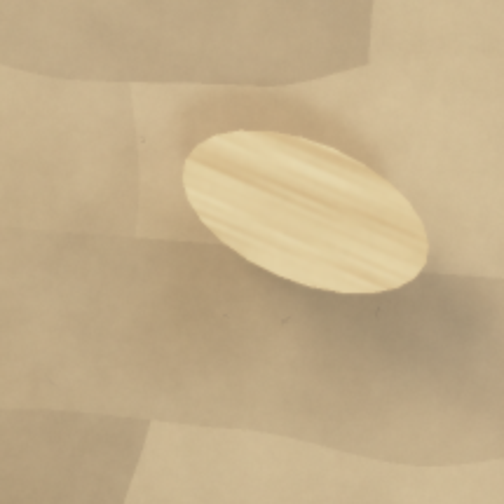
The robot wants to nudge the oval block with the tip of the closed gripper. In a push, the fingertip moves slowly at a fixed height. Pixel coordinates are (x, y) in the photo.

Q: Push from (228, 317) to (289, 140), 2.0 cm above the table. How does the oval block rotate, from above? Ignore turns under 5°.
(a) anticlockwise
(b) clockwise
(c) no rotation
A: b
